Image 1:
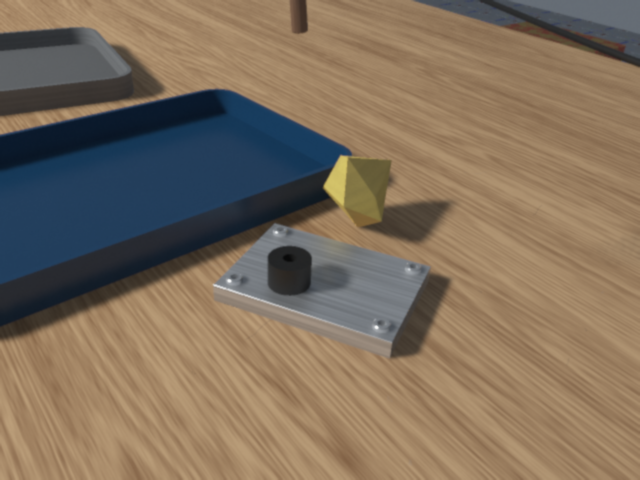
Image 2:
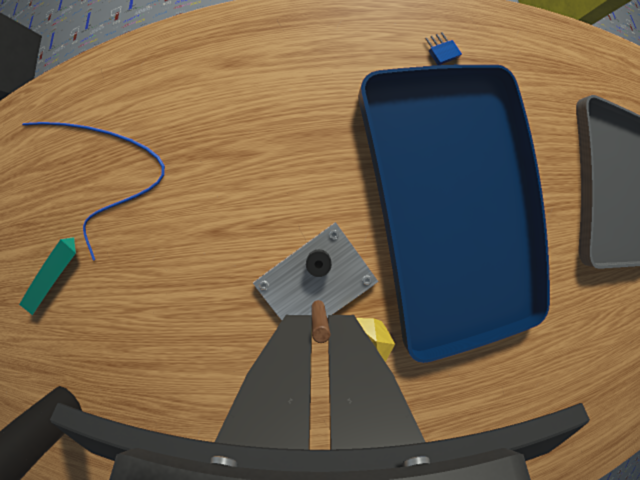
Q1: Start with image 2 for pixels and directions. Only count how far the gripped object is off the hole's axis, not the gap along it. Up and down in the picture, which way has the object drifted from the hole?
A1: Down
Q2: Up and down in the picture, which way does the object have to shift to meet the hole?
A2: Up
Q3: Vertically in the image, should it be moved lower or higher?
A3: Higher
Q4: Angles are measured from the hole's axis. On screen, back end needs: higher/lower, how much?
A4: Lower, 5°
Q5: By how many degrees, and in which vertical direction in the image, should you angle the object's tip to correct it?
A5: 5° up
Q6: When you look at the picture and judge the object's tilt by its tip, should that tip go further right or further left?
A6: The tip should go further right.
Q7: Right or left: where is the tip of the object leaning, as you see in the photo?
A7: left
